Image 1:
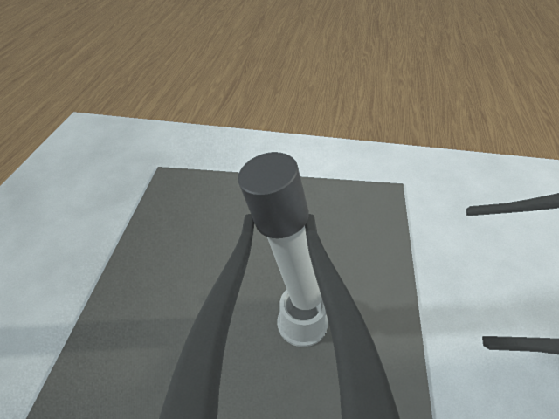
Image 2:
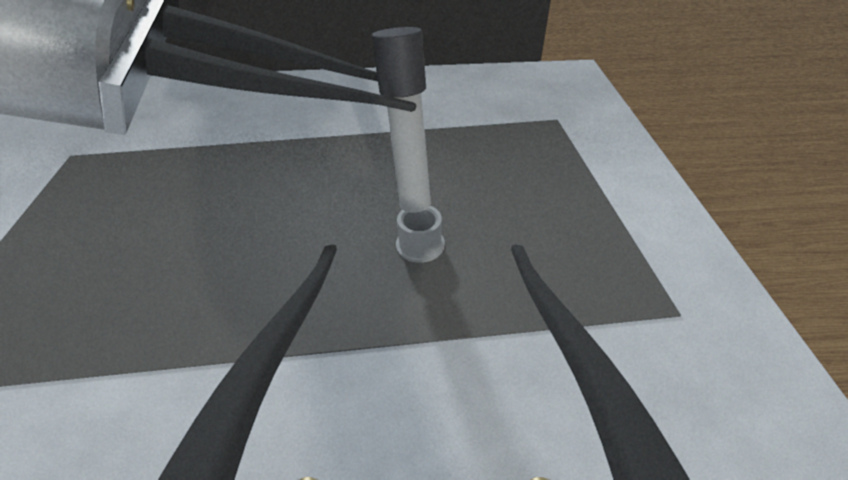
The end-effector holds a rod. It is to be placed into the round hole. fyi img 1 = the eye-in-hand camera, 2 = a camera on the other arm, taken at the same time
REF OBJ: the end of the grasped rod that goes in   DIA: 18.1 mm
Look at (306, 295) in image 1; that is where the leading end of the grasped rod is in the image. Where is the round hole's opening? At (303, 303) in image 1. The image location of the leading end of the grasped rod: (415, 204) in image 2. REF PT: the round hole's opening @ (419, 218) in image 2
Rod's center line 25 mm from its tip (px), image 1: (298, 269)

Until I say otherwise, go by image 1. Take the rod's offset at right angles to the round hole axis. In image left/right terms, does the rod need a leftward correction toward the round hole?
Yes

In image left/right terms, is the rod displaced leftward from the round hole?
No
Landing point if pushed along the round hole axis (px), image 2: (416, 220)
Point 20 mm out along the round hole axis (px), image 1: (304, 284)

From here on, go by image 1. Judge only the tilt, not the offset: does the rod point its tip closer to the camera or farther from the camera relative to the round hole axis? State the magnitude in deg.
2 degrees farther
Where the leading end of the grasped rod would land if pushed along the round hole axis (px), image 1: (306, 307)
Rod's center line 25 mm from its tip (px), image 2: (411, 165)

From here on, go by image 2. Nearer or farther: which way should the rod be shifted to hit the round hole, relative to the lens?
Farther

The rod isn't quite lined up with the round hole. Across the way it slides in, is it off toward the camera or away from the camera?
toward
